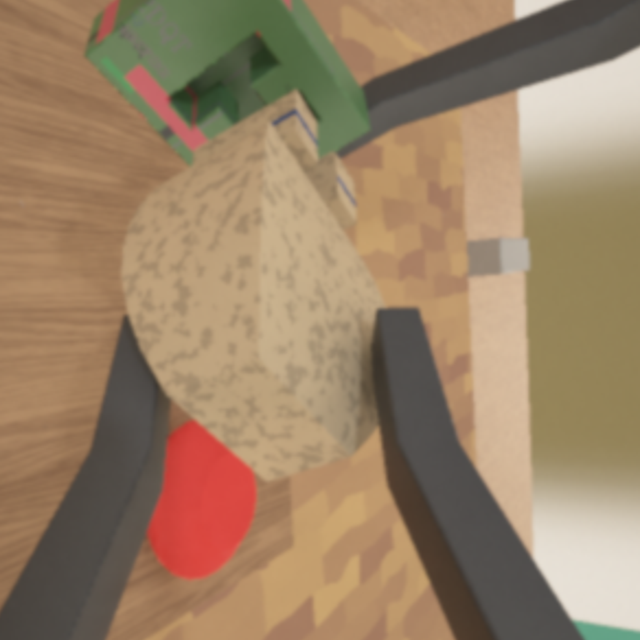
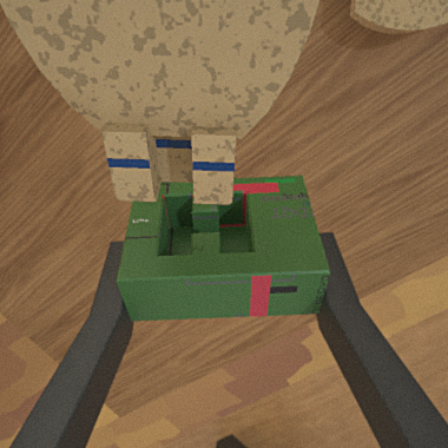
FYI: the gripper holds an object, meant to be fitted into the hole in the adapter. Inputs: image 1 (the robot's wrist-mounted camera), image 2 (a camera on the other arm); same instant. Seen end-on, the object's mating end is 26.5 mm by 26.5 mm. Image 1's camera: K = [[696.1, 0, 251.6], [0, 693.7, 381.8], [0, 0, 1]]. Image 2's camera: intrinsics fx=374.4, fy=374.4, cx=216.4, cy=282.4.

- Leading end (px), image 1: (275, 162)
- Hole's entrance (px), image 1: (244, 110)
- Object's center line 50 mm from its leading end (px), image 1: (268, 315)
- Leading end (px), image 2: (180, 172)
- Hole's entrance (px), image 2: (205, 220)
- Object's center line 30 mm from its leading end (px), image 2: (171, 35)
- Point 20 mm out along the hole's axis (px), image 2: (200, 162)
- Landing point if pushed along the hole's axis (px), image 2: (188, 233)
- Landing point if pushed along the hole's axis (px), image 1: (273, 113)

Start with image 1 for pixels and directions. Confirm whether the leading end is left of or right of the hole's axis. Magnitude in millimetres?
Right, 7 mm

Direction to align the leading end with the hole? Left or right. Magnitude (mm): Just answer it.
Left, 7 mm

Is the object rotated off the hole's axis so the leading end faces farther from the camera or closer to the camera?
Farther

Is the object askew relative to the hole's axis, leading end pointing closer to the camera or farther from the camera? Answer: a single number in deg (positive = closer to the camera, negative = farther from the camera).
-2

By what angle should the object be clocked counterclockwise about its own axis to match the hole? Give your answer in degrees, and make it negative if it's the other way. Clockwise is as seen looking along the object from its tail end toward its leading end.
3

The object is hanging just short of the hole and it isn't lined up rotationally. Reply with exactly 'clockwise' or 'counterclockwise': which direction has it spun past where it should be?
clockwise

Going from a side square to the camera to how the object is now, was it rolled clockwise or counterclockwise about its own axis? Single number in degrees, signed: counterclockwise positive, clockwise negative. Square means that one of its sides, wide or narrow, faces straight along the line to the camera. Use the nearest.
34

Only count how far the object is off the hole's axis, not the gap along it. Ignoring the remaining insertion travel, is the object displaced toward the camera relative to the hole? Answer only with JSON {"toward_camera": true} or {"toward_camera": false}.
{"toward_camera": false}

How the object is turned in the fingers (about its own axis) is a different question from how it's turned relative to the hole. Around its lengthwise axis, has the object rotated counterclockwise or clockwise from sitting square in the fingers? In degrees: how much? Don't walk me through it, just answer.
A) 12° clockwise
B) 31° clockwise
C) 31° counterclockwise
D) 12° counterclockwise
C

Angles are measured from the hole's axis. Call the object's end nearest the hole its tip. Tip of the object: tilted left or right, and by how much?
Right by 3°

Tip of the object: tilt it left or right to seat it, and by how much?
Left by 3°

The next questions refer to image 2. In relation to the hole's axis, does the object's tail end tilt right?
Yes

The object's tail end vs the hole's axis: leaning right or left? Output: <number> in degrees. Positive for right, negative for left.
3
